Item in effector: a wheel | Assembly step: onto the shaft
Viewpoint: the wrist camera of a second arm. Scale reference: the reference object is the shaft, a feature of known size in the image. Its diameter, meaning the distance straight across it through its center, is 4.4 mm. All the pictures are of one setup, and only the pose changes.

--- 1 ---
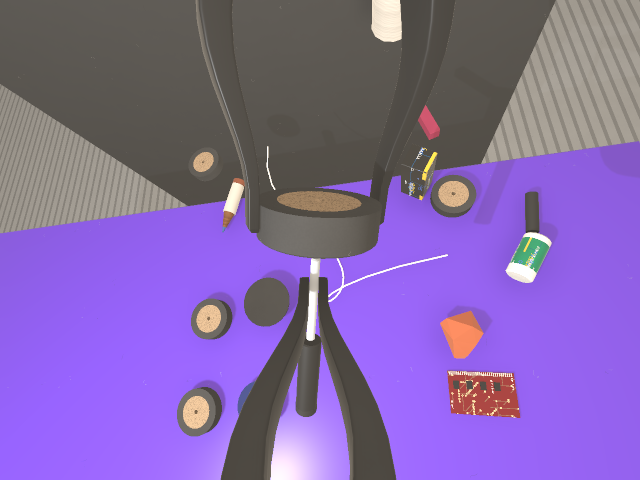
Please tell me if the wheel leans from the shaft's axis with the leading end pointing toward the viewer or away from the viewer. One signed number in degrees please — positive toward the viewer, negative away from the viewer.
0

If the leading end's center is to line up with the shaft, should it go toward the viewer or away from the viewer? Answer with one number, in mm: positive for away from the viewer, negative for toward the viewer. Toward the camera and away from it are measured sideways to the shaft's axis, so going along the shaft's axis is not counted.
0

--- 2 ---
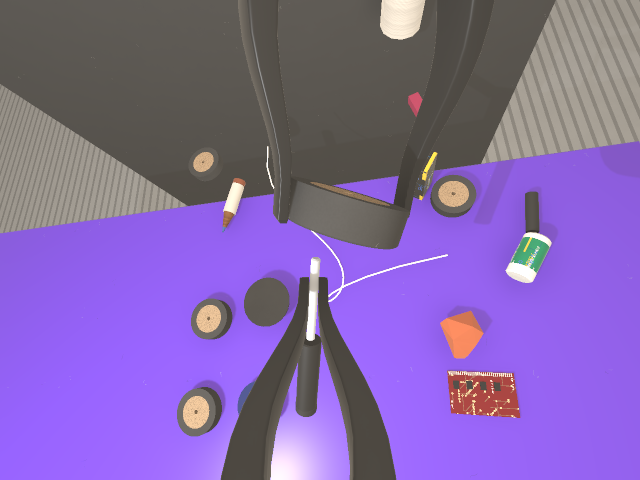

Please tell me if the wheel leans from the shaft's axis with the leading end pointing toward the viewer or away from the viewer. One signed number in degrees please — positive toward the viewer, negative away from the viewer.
8

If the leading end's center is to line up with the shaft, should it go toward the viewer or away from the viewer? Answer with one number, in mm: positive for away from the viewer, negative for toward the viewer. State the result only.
-2

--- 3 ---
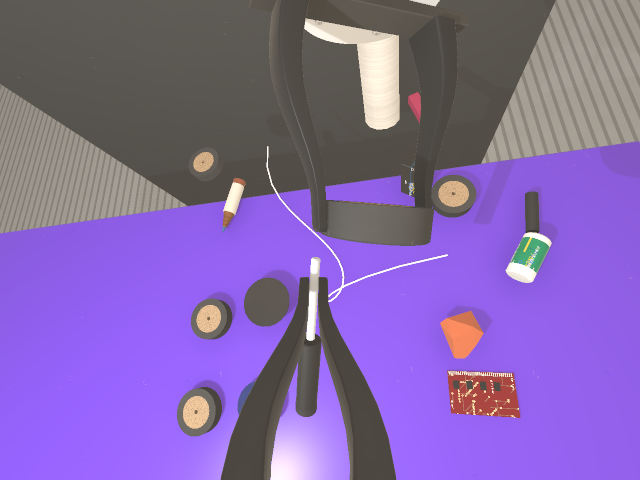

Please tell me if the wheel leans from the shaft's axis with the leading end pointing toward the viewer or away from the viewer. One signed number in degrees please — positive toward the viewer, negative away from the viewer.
12

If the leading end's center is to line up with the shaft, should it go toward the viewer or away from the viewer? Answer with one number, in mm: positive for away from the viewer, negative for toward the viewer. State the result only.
-17

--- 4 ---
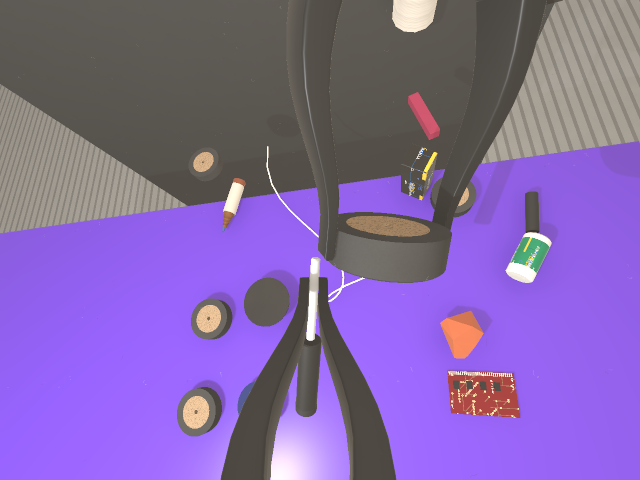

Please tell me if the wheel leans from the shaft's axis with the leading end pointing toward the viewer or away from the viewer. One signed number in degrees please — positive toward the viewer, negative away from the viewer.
4

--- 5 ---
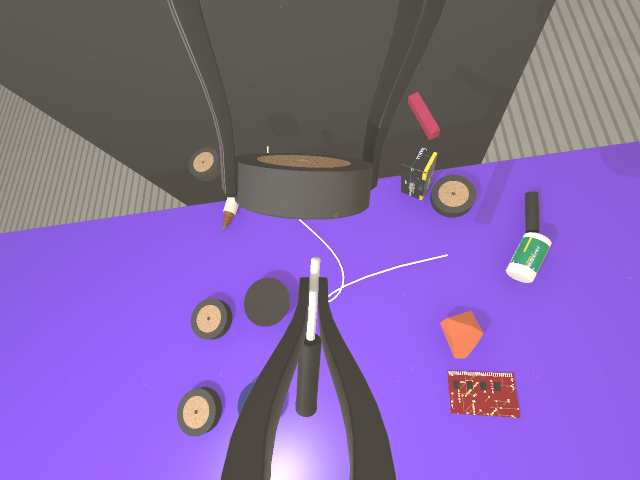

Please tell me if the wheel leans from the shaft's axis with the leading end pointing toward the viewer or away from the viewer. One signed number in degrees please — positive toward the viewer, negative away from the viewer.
0

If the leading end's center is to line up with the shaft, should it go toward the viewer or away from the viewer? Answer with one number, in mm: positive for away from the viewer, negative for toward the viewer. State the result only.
8

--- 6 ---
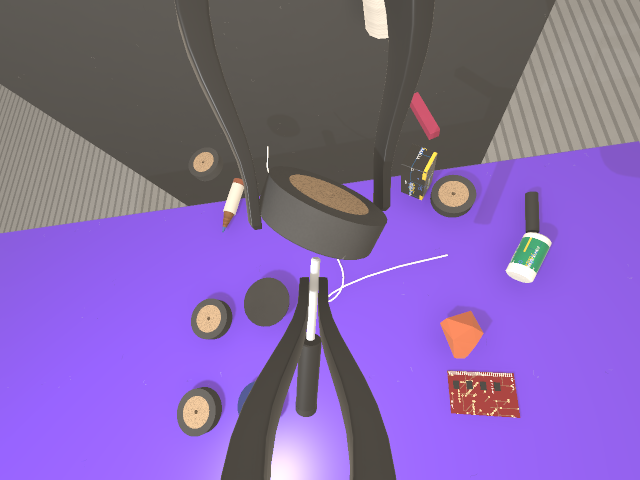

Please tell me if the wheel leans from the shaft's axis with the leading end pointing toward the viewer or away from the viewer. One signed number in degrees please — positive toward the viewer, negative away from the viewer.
-4

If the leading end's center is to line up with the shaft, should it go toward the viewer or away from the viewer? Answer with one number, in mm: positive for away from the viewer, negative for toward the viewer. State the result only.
0

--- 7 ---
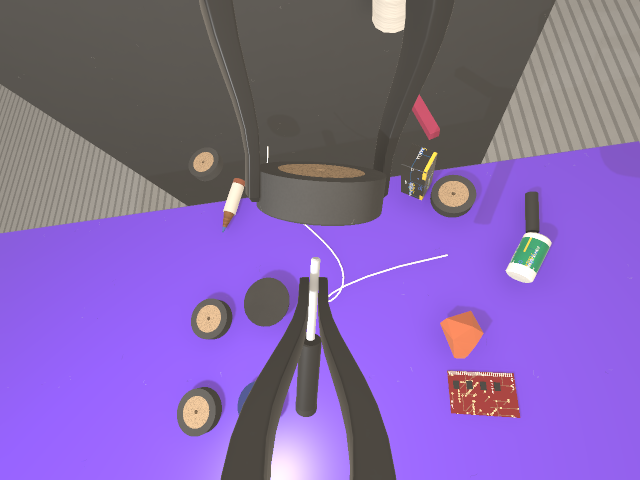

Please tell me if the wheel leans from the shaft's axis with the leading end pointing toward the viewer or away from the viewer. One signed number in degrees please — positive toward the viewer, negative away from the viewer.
0

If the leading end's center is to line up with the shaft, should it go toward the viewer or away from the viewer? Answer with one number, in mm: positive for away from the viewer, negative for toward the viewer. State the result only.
0

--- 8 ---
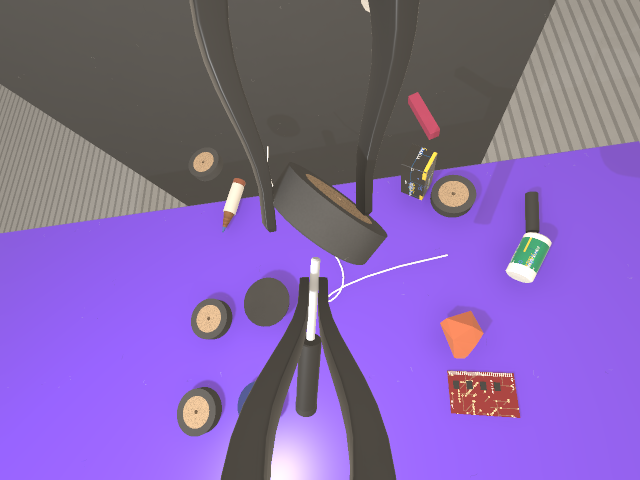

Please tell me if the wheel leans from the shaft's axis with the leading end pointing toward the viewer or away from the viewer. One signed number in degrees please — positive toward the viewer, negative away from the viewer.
3

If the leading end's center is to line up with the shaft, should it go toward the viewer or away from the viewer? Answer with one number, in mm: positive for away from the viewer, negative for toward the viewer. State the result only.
-3
